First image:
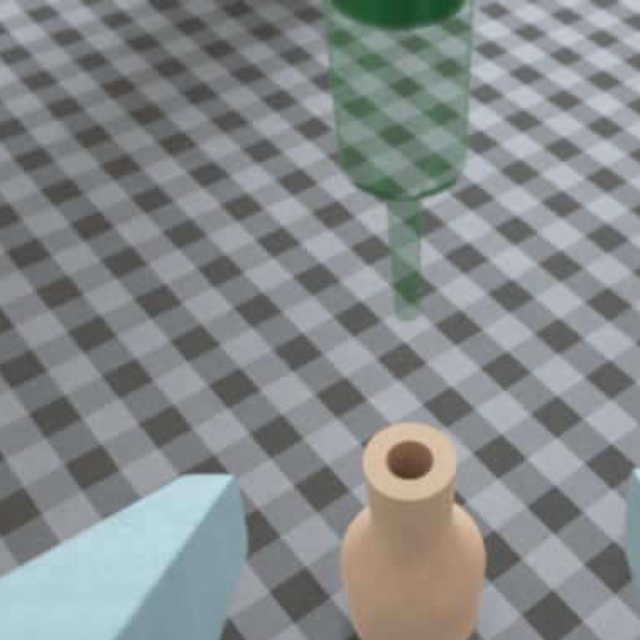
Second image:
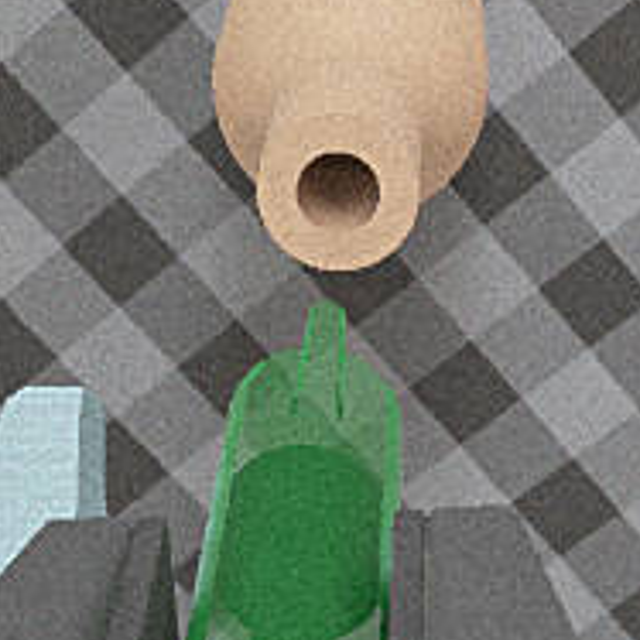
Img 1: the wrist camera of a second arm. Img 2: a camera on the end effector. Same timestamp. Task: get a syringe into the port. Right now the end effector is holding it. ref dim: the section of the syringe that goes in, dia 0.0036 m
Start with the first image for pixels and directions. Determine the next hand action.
It's lined up and straight, so push it straight in.

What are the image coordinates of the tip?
(407, 313)

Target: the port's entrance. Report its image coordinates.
(409, 460)

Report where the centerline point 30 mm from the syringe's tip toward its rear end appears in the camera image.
(399, 48)

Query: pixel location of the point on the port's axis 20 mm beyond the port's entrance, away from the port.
(406, 371)

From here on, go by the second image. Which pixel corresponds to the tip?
(327, 319)

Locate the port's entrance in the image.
(338, 192)

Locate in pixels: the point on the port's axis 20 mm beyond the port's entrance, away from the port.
(328, 275)

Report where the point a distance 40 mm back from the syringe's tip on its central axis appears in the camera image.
(300, 566)

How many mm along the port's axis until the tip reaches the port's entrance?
30 mm

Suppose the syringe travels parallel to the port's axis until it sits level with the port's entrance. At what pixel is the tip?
(341, 190)

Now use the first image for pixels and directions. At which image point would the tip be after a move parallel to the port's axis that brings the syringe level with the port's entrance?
(411, 458)
